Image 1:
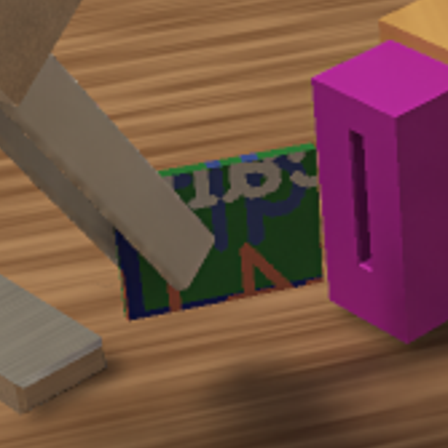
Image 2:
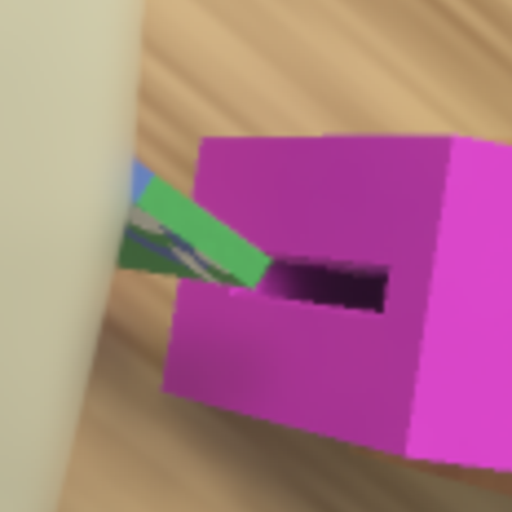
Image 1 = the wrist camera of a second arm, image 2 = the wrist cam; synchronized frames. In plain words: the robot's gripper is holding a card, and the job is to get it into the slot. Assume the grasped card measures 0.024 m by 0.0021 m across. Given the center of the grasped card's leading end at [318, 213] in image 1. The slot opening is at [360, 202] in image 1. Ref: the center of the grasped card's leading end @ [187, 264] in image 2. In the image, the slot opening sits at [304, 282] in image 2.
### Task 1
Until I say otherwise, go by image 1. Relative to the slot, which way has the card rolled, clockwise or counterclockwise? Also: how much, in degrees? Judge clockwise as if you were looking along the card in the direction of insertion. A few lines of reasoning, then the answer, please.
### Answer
Across its leading end, its midline runs from [314, 145] to [321, 278]
Matched to the slot, that would run from [314, 145] to [321, 278]
So it's rolled about 0°
So: 0 degrees
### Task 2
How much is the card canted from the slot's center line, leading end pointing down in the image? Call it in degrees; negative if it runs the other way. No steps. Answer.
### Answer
16
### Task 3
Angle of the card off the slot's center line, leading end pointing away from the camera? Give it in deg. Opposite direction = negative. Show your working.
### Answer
If it were straight, the card would be seen about 57° from end-on
It's seen about 77° from end-on
Its rear end leans 77 - 57 = 20° farther from the camera, so its leading end points closer to the camera
So: -20
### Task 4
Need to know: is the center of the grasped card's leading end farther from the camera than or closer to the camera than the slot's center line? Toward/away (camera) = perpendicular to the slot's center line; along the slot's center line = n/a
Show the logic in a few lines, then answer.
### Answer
Image 1: leading end at [318, 213], slot at [360, 202]
Image 2: leading end at [187, 264], slot at [304, 282]
Let g be the gap along the axis, d the offset away from image 1's camera, and s the offset downward in image 1
s ≈ -1.5 mm
In image 1 it looks 6.7 mm out along the axis: 0.83 g + 0.56 d = 6.7
In image 2 it looks 0.1 mm across the axis (down is positive): -0.77 d + 0.63 s = 0.1
Solving: g = 9.0 mm, d = -1.4 mm
So: Closer
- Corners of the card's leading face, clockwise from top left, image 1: [312, 142], [316, 148], [323, 282], [319, 275]
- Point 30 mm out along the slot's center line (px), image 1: [215, 279]
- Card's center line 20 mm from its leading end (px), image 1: [193, 237]
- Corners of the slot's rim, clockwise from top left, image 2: [238, 255], [386, 272], [380, 312], [232, 291]
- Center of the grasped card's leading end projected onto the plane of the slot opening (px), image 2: [316, 285]
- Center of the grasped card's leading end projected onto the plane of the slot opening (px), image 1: [360, 191]
